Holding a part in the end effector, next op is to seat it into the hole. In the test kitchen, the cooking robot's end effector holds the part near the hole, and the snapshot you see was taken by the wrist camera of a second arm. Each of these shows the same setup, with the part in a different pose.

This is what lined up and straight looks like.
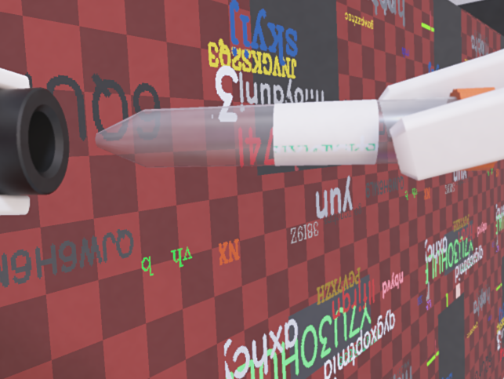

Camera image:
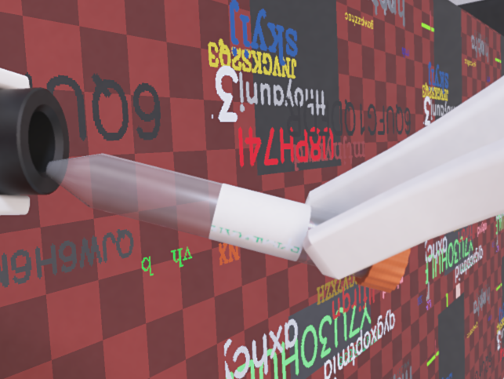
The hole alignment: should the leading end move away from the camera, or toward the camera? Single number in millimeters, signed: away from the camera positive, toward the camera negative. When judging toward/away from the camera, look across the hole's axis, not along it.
0.7

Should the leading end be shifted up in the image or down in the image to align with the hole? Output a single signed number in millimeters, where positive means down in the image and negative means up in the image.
-5.0

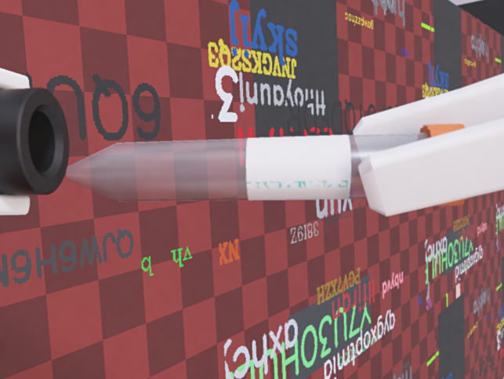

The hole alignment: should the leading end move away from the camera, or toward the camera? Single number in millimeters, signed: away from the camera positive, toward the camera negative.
3.6

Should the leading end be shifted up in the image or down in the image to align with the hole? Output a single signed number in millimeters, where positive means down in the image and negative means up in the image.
-5.9
